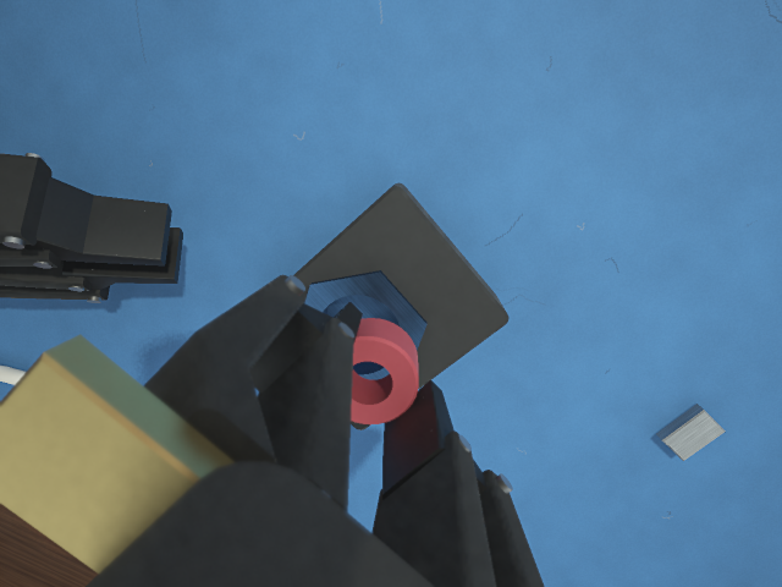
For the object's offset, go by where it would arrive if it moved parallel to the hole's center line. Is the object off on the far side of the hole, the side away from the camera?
No
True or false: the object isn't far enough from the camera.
True
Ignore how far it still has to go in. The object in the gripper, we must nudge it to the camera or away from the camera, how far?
Away from the camera, 3 mm.
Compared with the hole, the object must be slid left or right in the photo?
Left
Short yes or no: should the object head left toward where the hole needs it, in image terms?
Yes
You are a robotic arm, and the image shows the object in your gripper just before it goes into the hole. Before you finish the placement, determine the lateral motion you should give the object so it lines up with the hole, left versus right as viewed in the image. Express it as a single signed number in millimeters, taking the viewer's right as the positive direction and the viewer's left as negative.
-7 mm
